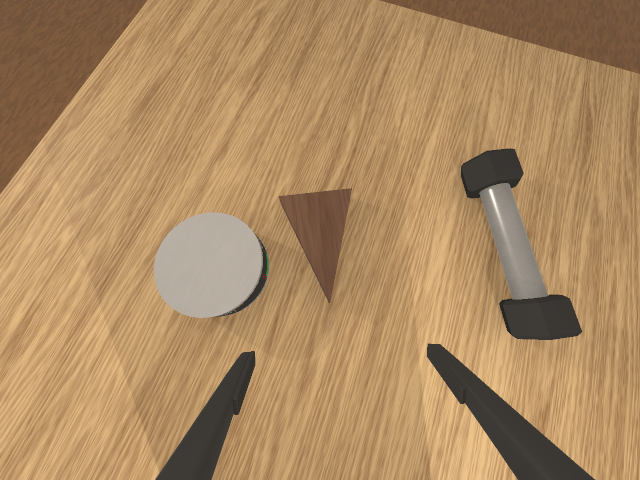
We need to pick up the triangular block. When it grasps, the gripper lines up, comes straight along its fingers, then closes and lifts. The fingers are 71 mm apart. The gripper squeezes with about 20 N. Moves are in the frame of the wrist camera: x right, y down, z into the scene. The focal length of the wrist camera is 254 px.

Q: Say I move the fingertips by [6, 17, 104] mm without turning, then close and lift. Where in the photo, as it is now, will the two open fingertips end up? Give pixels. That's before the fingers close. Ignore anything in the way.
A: [294, 319] and [380, 315]

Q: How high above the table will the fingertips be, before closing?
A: 19 mm

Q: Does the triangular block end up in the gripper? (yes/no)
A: no

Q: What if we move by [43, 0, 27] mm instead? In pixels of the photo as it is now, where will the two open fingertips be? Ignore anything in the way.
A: [351, 332] and [487, 327]

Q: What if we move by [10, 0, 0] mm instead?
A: [278, 357] and [449, 349]

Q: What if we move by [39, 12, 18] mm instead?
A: [346, 365] and [491, 358]

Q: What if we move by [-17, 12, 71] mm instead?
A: [256, 326] and [359, 322]

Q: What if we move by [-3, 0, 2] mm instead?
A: [250, 353] and [417, 346]

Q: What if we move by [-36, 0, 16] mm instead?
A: [188, 341] and [337, 334]

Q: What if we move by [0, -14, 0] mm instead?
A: [255, 322] and [426, 315]

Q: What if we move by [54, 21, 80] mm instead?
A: [357, 334] and [454, 330]
